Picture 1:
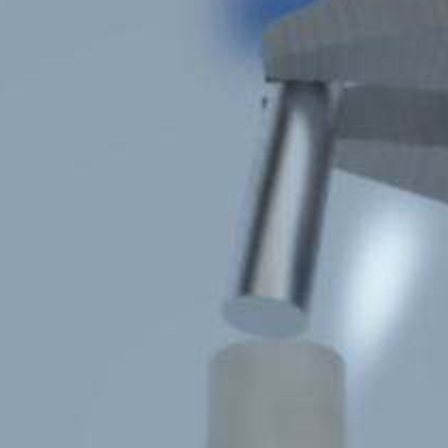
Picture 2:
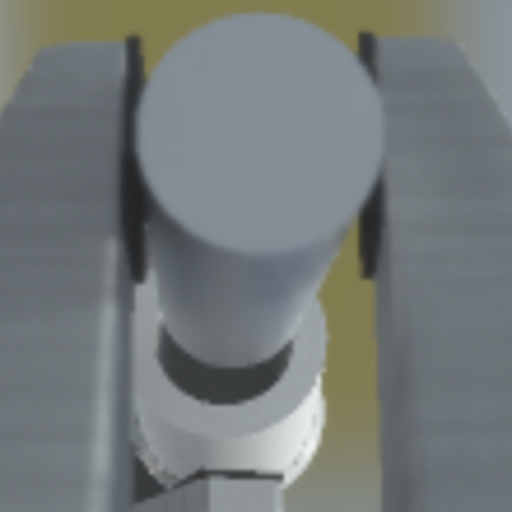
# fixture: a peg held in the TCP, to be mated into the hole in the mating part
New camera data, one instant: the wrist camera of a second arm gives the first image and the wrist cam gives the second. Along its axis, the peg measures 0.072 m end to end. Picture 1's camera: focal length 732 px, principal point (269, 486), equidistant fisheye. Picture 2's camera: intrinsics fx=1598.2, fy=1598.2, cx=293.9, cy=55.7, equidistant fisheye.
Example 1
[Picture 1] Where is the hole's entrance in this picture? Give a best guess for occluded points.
(276, 367)

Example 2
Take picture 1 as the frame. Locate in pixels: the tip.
(264, 318)

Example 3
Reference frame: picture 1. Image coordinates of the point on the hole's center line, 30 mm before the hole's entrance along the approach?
(275, 217)

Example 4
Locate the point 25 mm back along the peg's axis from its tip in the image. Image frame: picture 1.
(285, 203)

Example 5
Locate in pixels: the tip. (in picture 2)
(231, 296)

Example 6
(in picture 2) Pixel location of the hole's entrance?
(224, 337)

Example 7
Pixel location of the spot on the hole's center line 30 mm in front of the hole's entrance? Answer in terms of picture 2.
(222, 252)

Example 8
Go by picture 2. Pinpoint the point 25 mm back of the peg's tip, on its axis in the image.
(238, 256)

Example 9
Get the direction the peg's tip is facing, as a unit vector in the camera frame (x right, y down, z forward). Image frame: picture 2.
[-0.06, 0.29, 0.96]

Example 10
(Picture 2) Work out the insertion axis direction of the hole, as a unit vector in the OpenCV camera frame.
[-0.04, 0.43, 0.90]

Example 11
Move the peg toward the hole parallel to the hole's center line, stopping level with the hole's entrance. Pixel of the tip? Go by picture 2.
(231, 320)

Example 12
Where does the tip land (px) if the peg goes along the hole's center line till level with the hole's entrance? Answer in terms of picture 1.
(264, 369)

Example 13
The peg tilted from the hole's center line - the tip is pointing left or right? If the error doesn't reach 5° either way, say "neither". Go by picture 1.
left

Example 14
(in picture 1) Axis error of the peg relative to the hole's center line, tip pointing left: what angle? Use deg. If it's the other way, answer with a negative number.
9

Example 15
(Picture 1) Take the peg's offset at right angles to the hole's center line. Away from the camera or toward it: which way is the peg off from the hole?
away

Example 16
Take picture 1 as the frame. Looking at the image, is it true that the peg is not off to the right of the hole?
Yes

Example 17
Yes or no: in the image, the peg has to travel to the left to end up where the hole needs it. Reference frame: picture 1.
No

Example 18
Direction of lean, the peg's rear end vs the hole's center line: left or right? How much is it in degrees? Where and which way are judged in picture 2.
1° right
